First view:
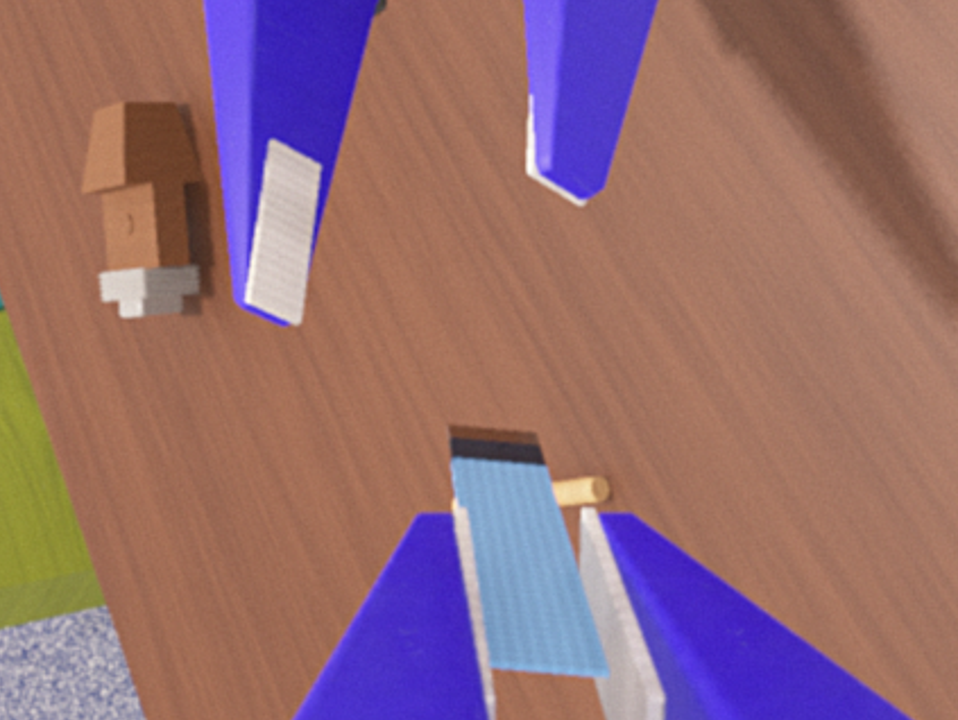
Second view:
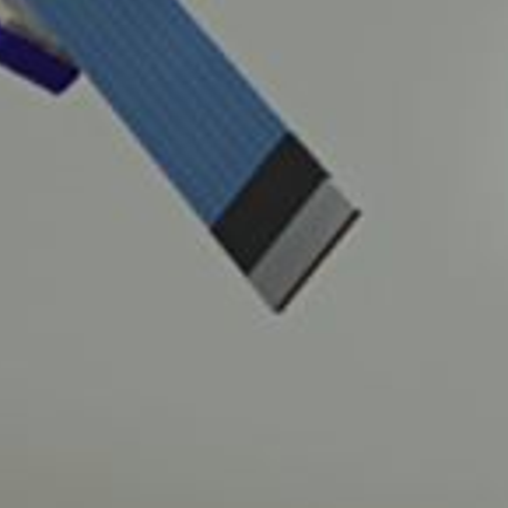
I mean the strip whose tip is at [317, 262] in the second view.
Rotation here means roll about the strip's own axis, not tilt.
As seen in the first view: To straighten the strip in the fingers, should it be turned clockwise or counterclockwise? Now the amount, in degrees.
6° counterclockwise

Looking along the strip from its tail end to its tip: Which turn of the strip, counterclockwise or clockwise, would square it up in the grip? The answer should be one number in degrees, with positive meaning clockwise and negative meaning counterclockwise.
-6

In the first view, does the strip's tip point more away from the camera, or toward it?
Away

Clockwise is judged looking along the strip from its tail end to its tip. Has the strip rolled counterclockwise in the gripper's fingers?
No
